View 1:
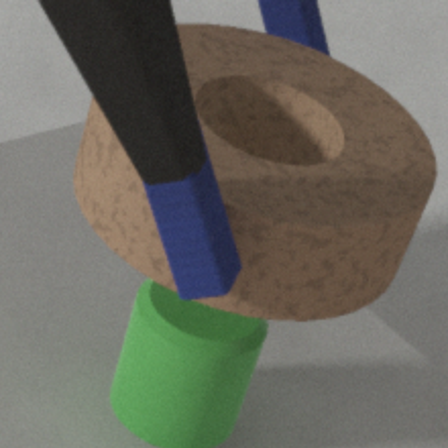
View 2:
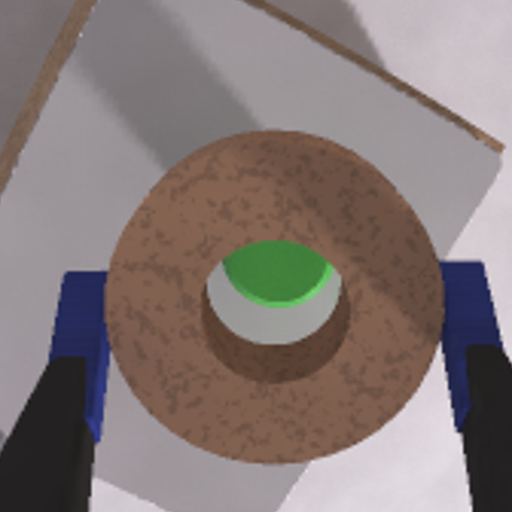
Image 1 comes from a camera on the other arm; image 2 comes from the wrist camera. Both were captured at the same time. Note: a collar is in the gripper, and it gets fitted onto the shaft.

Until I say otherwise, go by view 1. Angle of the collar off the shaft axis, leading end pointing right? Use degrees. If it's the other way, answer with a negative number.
-1

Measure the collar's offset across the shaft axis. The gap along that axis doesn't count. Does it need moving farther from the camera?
No.

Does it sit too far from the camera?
Yes.
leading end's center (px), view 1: [238, 213]
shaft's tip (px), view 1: [205, 303]
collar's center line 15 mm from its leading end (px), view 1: [263, 139]
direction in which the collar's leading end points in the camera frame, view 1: [-0.26, 0.67, 0.70]
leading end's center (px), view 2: [273, 282]
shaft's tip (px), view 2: [279, 256]
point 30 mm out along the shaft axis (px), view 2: [283, 303]
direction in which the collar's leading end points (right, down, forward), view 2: [0.00, -0.32, 0.95]
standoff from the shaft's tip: 19.2 mm
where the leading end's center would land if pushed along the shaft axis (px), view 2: [271, 254]
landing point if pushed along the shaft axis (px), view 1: [210, 299]
